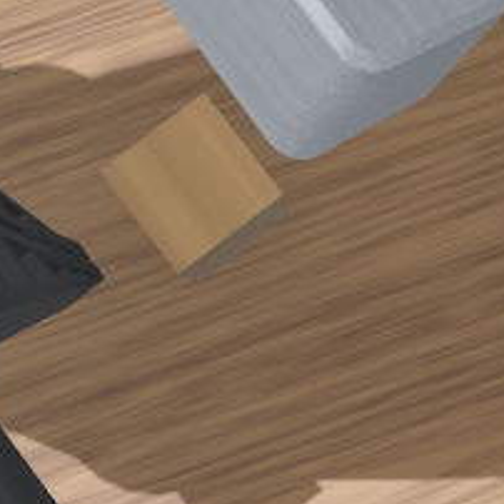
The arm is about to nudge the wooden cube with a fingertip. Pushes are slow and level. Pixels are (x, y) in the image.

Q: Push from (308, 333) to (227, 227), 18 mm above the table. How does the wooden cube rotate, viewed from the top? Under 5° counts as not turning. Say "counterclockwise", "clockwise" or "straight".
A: straight
